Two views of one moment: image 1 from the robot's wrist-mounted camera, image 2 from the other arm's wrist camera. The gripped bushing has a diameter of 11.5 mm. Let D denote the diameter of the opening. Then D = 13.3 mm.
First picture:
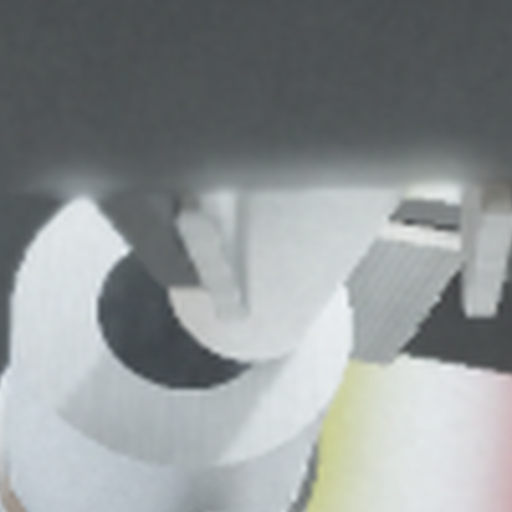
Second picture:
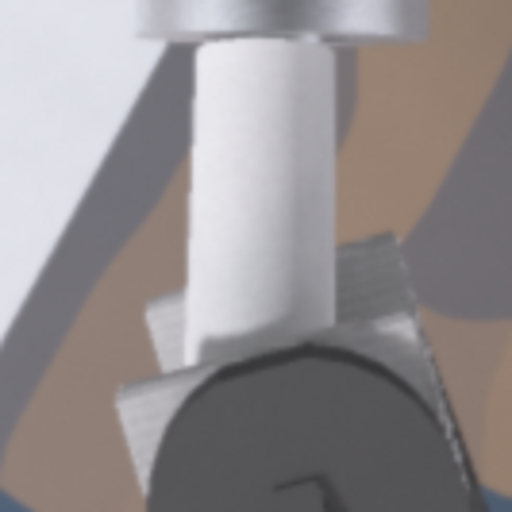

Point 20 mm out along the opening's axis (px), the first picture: (220, 159)
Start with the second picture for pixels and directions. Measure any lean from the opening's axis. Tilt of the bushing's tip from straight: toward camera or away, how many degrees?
Away, 9°
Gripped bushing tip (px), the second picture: (266, 53)
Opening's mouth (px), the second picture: (281, 38)
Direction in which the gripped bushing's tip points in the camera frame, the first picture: [-0.35, 0.55, 0.76]
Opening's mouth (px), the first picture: (185, 311)
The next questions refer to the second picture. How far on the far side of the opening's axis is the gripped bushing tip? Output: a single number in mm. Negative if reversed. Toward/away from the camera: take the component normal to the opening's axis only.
-4
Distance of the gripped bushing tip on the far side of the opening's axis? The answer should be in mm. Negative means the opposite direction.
-4
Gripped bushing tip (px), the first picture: (242, 293)
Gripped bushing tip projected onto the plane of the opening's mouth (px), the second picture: (266, 36)
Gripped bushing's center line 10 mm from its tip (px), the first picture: (285, 224)
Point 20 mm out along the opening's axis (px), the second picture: (277, 278)
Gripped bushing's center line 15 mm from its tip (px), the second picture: (261, 240)
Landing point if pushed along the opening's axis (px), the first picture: (240, 302)
